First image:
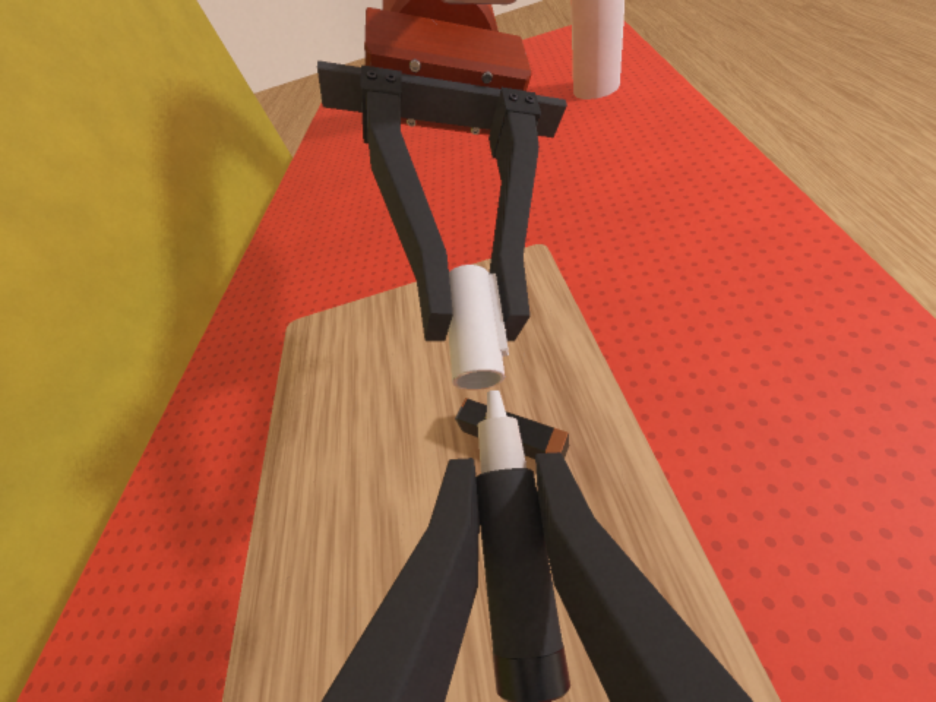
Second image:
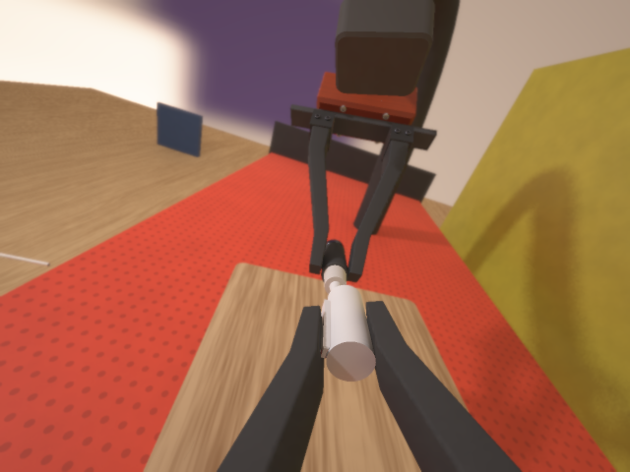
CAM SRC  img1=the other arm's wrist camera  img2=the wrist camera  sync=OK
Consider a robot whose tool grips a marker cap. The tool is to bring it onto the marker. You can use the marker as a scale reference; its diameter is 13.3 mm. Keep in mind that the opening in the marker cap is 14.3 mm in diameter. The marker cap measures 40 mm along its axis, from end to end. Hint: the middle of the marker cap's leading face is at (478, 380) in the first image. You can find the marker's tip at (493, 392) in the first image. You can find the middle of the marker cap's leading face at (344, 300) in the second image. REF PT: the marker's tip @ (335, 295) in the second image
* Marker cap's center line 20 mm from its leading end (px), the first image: (472, 327)
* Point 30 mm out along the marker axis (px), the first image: (482, 312)
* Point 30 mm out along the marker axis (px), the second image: (338, 333)
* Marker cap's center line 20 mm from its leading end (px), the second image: (347, 325)
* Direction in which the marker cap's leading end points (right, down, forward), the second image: [0.06, -0.29, 0.95]
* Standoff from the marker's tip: 4.2 mm
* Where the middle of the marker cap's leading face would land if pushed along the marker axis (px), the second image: (344, 295)
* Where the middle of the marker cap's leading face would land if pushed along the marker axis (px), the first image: (480, 393)
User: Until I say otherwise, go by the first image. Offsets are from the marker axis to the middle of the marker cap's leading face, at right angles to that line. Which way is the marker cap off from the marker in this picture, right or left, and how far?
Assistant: Left, 4.1 mm
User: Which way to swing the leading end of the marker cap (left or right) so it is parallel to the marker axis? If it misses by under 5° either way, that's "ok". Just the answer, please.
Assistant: ok
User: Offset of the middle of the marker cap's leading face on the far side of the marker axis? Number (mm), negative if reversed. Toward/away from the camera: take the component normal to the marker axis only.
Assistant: -0.8
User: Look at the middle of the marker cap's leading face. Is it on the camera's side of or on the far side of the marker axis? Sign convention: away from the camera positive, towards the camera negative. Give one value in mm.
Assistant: -0.8
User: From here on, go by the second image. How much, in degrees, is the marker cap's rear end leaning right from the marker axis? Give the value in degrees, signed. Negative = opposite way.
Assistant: -0.5
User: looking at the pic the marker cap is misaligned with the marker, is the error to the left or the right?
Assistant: to the right
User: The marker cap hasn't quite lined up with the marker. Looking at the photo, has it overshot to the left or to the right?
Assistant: It has overshot to the right.
